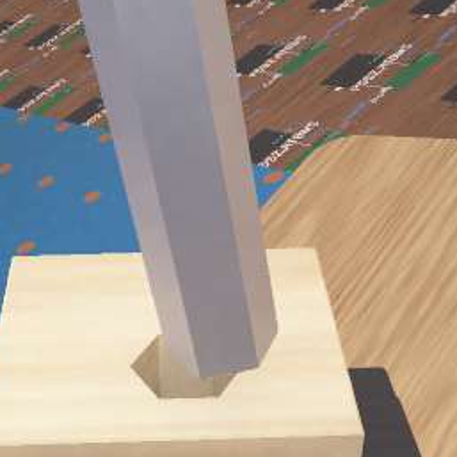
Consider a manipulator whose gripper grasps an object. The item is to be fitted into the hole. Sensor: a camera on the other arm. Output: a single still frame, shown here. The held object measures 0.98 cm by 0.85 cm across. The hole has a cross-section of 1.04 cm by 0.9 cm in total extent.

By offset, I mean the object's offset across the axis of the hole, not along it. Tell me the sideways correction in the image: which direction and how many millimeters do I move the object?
Left, 3.2 mm
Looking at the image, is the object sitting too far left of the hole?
No
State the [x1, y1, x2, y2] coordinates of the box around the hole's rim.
[133, 333, 241, 399]
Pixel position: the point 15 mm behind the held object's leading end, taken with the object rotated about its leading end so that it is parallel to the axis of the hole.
[226, 196]
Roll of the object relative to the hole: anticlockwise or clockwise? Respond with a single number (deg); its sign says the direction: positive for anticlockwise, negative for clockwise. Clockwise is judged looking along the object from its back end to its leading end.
+4
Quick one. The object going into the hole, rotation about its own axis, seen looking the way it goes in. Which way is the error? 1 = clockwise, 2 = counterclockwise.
2
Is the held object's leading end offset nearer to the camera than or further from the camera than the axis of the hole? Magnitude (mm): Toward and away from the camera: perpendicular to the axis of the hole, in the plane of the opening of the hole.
1.8 mm nearer
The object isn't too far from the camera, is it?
No, it isn't.
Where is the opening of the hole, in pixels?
[187, 364]
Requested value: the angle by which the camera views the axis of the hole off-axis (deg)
50
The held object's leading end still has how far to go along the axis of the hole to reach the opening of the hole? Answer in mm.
3.4 mm
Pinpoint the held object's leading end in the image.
[223, 347]
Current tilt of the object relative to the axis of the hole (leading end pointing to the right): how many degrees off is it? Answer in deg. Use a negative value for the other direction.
+10
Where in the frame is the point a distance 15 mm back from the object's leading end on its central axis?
[192, 198]
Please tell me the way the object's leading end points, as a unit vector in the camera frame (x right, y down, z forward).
[0.19, 0.80, 0.57]
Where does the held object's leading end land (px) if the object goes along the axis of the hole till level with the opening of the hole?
[223, 377]
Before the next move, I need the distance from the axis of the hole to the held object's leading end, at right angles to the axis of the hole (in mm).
3.7
